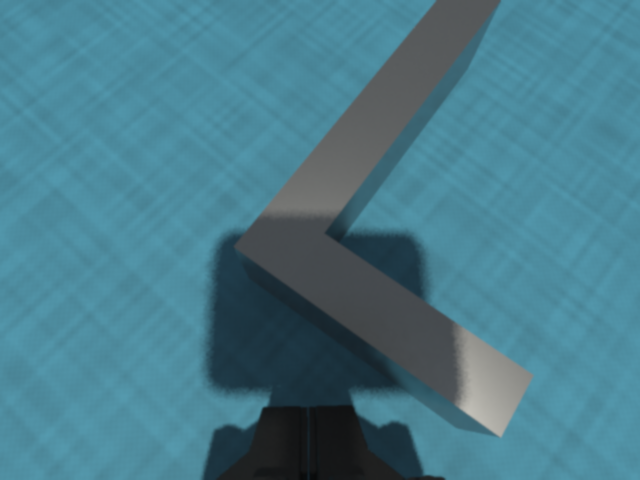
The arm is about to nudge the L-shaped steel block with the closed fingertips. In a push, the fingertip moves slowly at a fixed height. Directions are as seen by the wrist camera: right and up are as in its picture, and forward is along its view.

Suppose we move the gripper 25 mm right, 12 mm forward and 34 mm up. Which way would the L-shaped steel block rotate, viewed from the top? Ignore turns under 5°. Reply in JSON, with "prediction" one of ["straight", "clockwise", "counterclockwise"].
{"prediction": "counterclockwise"}

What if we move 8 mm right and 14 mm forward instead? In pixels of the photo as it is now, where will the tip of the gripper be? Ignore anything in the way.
(341, 408)

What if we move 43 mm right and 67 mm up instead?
(496, 139)

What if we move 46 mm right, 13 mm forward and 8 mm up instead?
(487, 379)

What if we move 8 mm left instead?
(274, 430)
